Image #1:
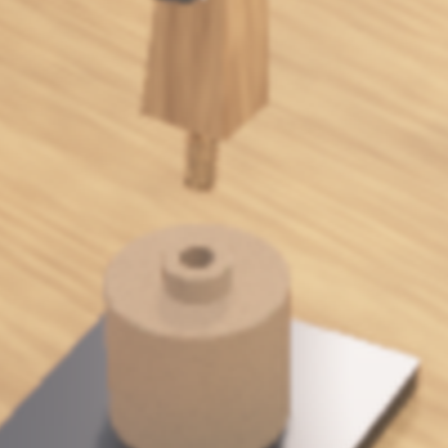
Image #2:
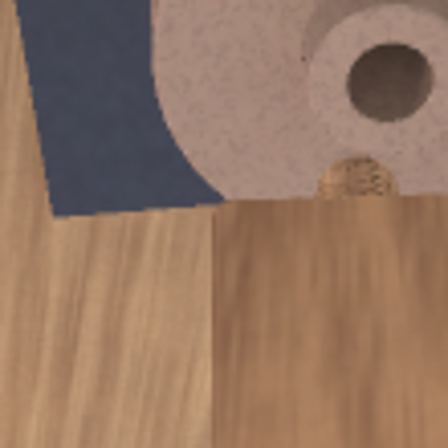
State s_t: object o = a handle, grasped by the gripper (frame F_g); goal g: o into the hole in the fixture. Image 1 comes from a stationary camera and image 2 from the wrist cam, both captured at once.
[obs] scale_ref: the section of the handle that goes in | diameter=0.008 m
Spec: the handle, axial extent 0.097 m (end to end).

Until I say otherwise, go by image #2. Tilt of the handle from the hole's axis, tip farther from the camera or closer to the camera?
Farther
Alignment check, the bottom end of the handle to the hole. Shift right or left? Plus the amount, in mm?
5.3 mm right
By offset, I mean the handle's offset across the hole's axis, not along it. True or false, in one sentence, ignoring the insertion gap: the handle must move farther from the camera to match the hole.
False, it must not move farther from the camera.
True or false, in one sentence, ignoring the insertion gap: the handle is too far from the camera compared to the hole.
True, it is too far from the camera.
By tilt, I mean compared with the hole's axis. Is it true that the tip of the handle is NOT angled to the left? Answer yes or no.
yes
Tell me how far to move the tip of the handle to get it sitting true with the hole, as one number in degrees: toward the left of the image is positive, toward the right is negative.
5°
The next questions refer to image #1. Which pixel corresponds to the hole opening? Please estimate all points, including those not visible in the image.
(197, 257)
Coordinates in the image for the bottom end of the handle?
(200, 184)
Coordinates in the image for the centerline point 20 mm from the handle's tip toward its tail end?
(204, 111)
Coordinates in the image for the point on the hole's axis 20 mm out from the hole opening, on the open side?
(195, 188)
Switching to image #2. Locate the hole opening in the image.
(390, 84)
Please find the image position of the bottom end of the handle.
(357, 191)
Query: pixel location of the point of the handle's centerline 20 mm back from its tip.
(357, 307)
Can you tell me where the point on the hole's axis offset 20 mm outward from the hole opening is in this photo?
(414, 186)
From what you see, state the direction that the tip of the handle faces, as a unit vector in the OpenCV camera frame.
[0.00, -0.64, 0.77]
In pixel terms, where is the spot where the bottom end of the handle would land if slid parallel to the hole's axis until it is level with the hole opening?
(341, 102)
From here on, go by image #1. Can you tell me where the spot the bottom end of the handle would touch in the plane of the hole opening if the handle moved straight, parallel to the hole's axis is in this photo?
(202, 243)
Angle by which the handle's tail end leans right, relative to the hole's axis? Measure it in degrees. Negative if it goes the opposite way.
4
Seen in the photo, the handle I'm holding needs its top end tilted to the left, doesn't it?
Yes
